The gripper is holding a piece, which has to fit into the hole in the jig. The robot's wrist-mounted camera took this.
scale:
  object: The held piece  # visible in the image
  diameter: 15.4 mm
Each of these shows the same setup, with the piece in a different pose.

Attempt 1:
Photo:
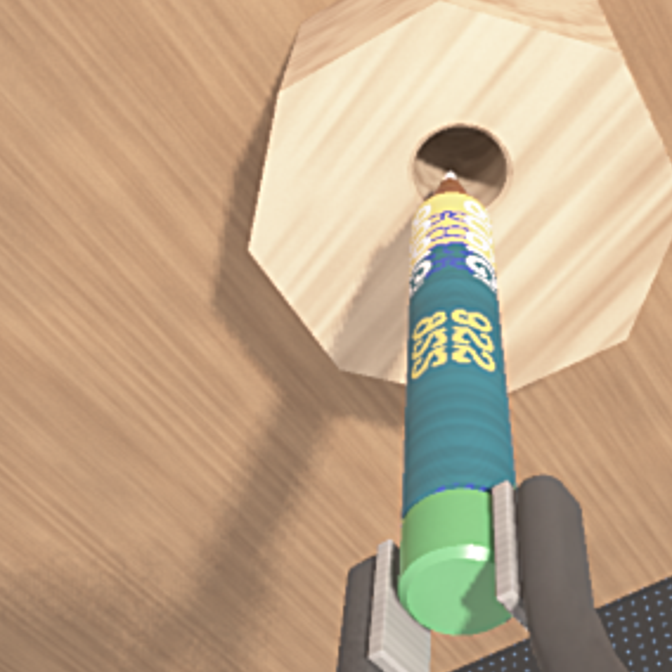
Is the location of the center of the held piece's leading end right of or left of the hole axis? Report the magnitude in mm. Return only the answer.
2.1 mm left
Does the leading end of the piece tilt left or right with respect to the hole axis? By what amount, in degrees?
0.0°
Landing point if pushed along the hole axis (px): [449, 174]

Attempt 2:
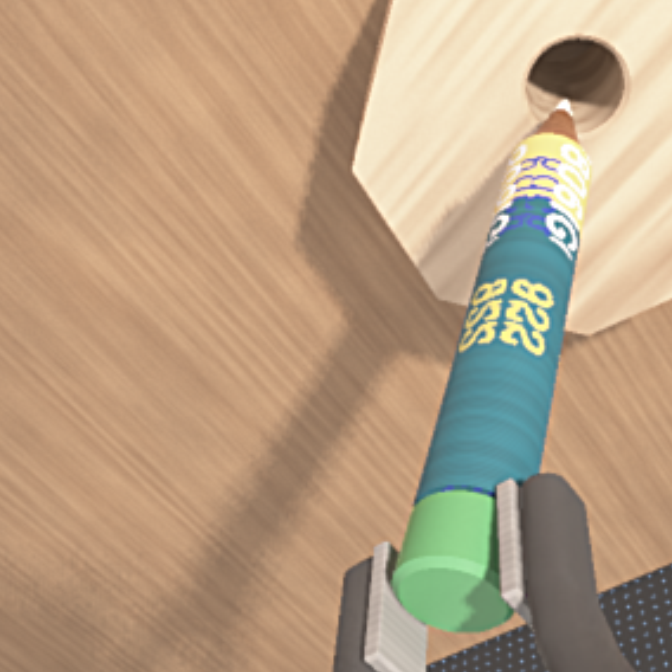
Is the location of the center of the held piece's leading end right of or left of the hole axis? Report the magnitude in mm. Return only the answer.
2.7 mm left
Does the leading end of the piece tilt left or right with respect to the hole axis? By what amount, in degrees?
12.2° right
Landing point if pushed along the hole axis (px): [562, 92]

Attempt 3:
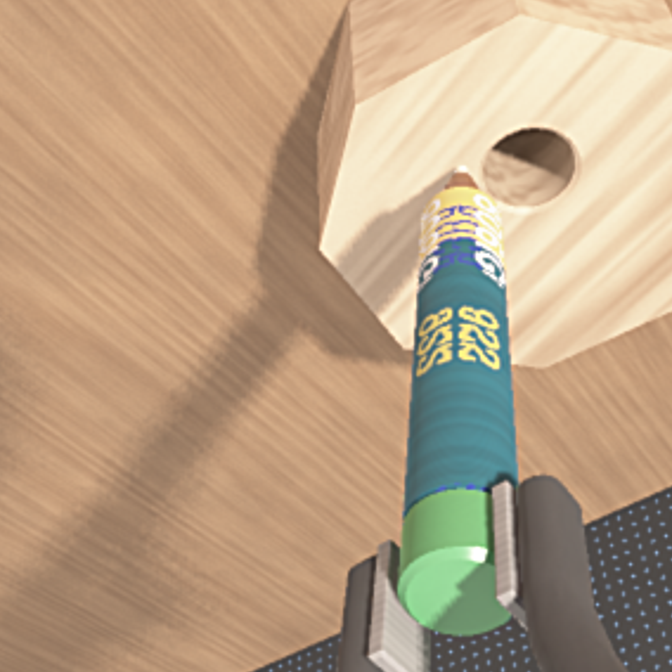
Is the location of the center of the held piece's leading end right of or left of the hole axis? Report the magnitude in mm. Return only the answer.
13.9 mm left
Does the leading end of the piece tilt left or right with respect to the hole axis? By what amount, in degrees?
3.8° right
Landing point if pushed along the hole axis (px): [460, 161]

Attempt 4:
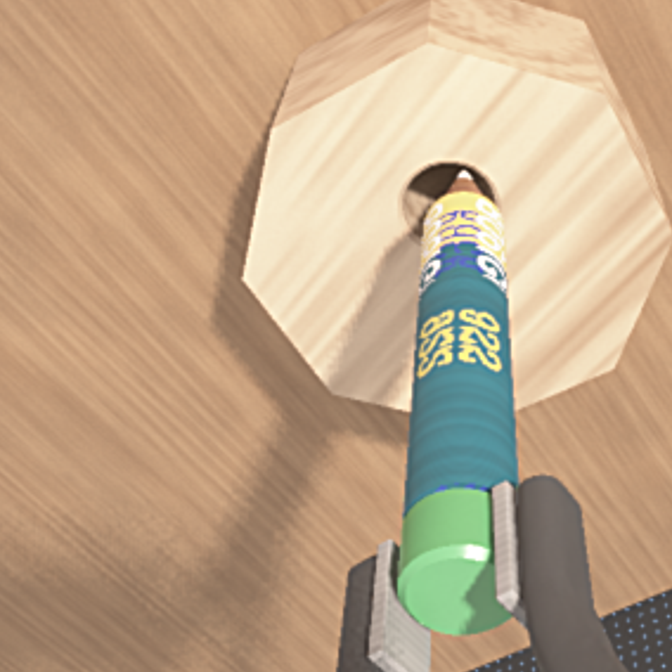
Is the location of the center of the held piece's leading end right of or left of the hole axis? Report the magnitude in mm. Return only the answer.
3.1 mm right
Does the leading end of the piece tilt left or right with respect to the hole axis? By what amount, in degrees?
0.2° right
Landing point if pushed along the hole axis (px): [464, 174]

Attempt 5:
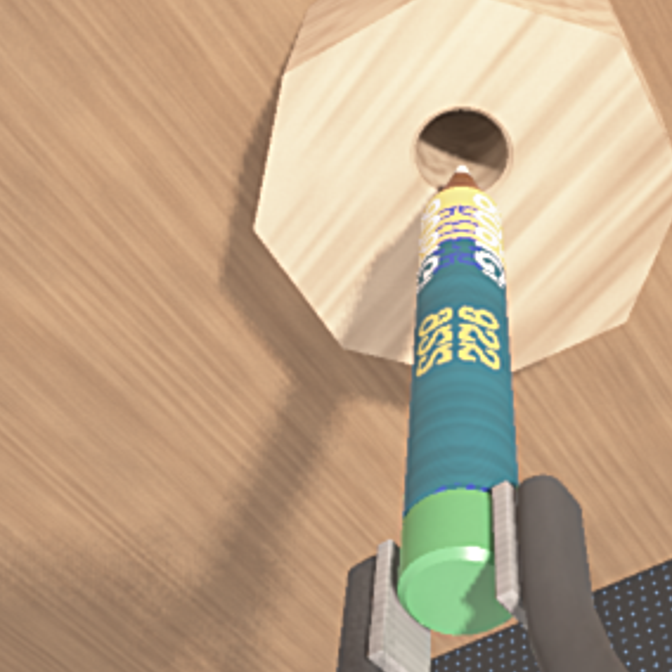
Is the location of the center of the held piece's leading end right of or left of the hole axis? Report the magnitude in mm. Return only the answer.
0.0 mm
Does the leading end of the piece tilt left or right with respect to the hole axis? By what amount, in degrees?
0.0°
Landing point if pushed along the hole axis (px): [461, 156]

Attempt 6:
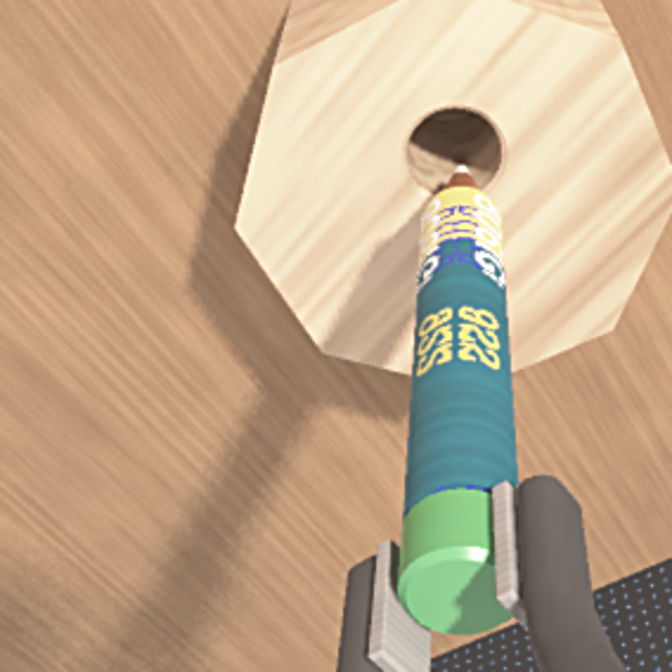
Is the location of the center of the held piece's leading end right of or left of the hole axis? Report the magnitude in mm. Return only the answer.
1.2 mm right
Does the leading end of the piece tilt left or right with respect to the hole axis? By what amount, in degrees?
2.9° right
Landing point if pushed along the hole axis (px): [461, 168]

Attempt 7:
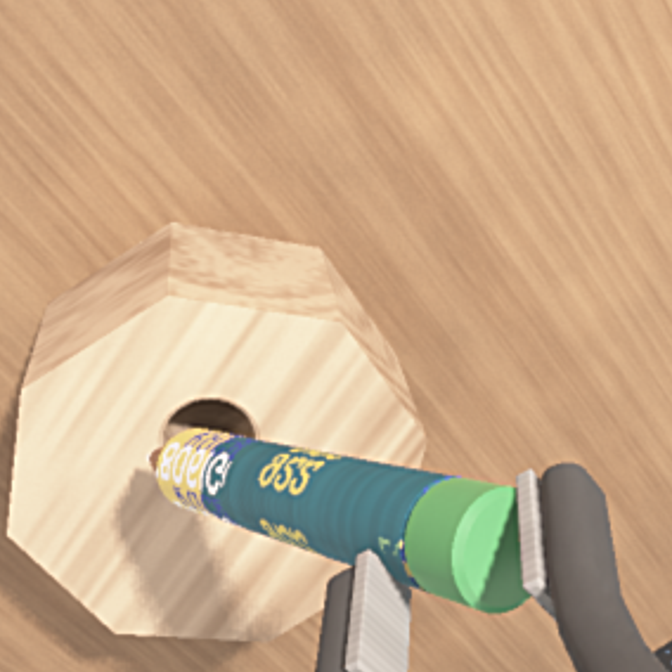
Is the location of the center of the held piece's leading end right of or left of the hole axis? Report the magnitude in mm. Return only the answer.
12.5 mm left
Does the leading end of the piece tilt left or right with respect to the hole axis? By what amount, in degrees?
22.0° left
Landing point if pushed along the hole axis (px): [151, 429]

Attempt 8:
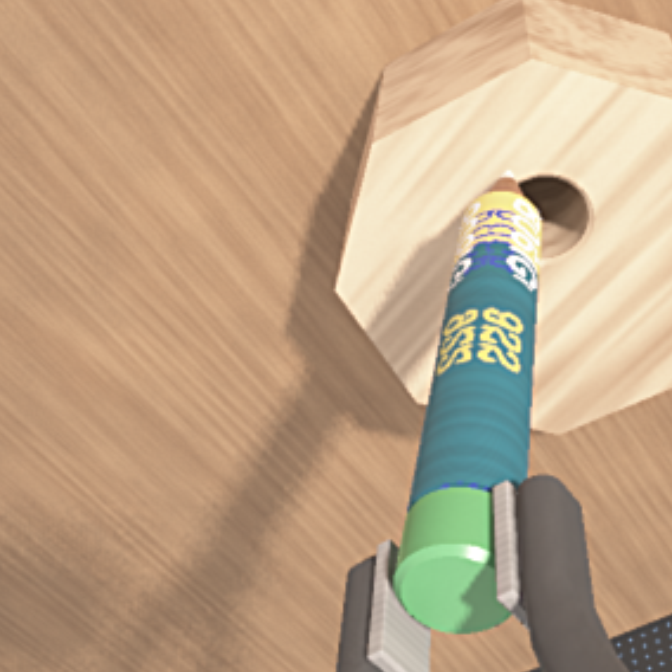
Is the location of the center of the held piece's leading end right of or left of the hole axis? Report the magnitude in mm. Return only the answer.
6.3 mm left
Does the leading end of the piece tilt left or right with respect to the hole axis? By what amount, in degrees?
4.9° right
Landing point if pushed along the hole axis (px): [507, 170]
